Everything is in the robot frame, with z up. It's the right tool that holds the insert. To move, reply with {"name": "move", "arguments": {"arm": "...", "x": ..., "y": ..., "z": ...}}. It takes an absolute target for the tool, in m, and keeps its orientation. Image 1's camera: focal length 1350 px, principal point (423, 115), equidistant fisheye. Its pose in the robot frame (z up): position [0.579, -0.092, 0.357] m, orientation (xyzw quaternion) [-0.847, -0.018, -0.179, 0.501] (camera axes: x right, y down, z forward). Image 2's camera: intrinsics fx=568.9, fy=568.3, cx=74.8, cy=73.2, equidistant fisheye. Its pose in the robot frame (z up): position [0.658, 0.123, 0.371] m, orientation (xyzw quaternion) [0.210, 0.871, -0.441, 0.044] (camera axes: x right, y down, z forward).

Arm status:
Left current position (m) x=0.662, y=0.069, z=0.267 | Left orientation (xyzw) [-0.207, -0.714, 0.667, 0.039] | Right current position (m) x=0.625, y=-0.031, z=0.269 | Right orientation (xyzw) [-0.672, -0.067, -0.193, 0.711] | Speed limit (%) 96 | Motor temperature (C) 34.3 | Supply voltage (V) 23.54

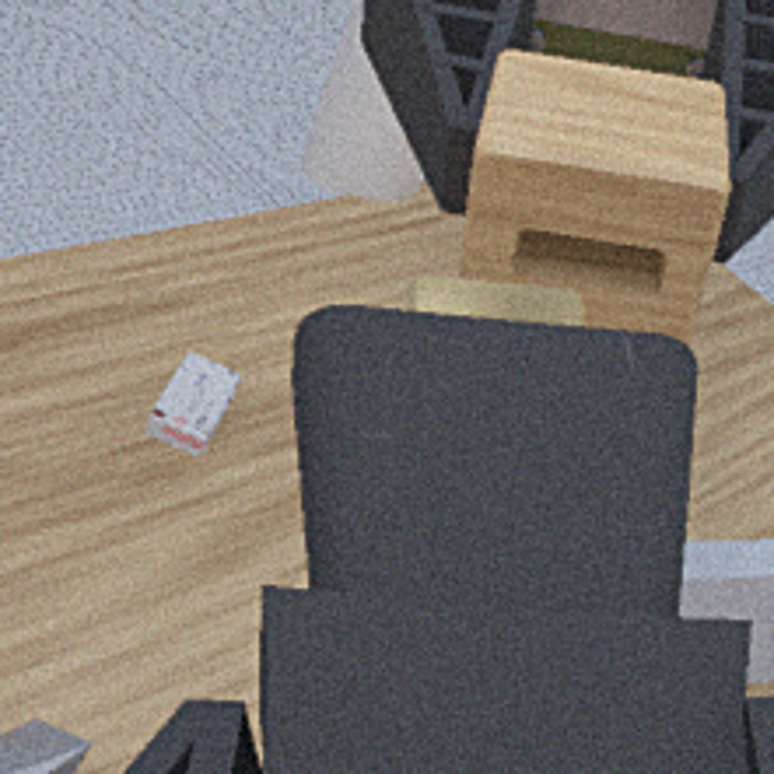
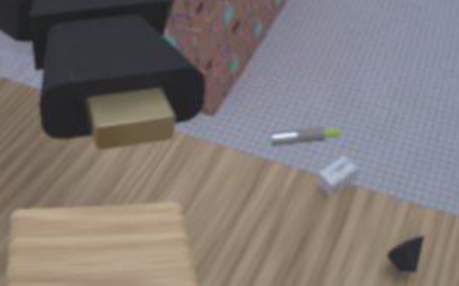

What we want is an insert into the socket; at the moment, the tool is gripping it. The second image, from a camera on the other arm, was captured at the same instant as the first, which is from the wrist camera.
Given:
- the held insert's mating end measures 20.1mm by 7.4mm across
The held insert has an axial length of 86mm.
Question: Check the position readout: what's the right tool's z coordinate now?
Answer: 0.269 m
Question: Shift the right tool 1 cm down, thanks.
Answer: {"name": "move", "arguments": {"arm": "right", "x": 0.625, "y": -0.031, "z": 0.259}}
